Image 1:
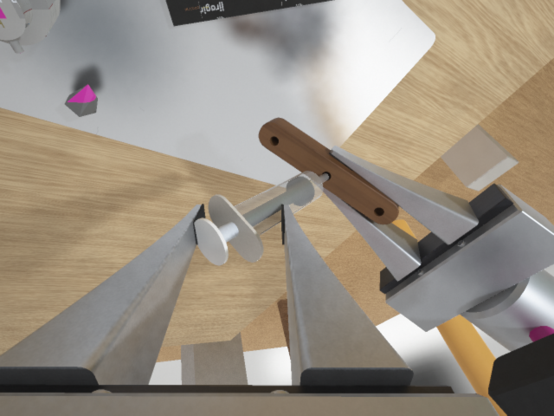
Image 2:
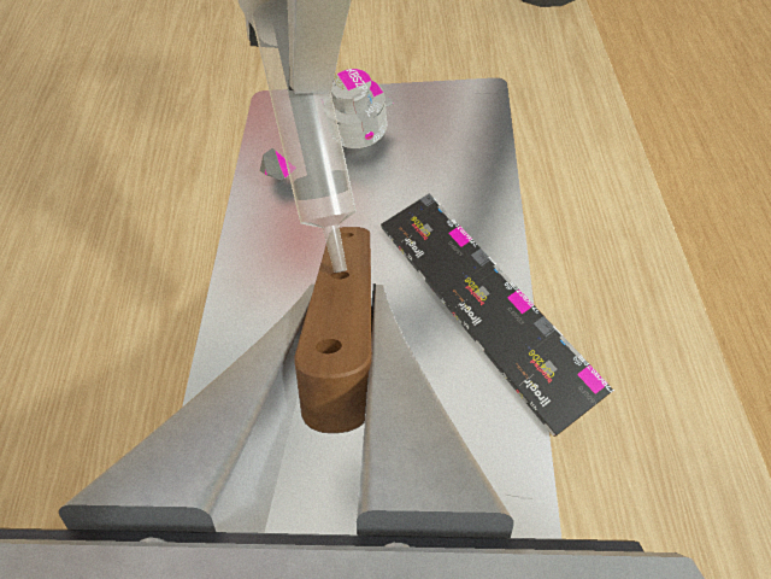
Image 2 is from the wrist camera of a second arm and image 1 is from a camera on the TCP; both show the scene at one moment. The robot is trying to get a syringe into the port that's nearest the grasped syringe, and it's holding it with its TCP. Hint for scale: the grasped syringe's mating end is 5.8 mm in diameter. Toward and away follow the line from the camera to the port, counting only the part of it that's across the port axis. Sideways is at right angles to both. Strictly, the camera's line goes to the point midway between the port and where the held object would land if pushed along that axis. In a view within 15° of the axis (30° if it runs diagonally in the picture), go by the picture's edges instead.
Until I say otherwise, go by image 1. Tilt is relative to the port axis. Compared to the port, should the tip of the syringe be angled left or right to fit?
Left.

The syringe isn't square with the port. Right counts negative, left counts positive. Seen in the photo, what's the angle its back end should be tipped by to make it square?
-19°

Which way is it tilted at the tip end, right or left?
right

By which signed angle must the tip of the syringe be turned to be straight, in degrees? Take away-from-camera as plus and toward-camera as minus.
+9°

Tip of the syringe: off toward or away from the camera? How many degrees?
Toward, 9°

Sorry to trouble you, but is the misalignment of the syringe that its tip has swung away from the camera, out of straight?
No
